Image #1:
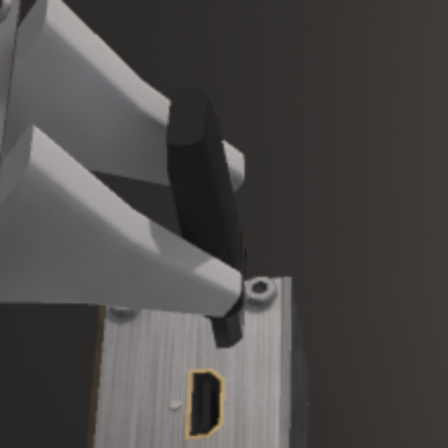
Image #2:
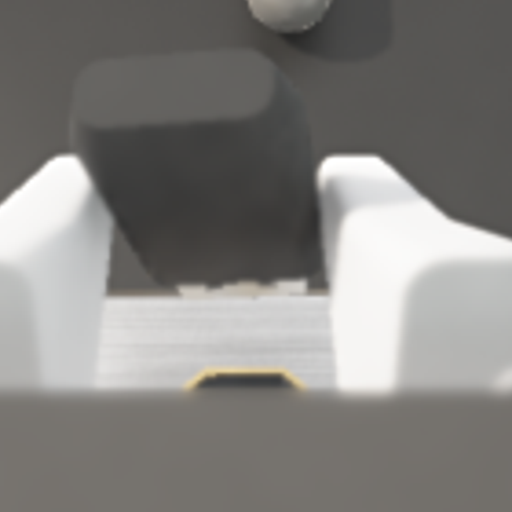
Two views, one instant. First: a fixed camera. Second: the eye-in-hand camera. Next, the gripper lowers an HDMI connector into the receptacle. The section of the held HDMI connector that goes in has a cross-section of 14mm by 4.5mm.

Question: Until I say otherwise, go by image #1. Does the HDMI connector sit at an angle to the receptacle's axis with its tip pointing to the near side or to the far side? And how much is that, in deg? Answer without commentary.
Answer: 7° to the near side
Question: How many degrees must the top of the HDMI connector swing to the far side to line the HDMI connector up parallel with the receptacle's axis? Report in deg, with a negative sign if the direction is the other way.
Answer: -7
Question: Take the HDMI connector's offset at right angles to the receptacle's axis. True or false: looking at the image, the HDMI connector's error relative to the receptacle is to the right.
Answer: True
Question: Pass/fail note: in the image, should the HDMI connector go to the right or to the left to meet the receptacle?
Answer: To the left
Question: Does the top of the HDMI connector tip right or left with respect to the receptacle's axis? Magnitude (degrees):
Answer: 0°
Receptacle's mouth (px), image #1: [205, 403]
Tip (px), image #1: [231, 321]
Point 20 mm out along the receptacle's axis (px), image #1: [189, 331]
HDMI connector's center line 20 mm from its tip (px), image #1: [212, 235]
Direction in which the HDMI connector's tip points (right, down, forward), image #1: [0.06, 0.78, 0.62]
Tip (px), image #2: [244, 279]
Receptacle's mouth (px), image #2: [244, 392]
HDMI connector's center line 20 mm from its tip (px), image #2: [220, 214]
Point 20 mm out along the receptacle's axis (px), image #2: [243, 348]
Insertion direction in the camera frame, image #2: [0.03, 0.42, 0.91]
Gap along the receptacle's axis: 22 mm
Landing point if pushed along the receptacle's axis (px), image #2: [246, 337]
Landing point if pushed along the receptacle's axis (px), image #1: [247, 400]
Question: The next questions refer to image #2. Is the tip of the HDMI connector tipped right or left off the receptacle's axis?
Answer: Right
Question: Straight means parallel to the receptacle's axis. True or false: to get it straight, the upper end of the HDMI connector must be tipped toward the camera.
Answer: False
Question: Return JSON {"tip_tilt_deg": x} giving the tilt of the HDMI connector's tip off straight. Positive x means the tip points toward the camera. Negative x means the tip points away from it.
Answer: {"tip_tilt_deg": -2}
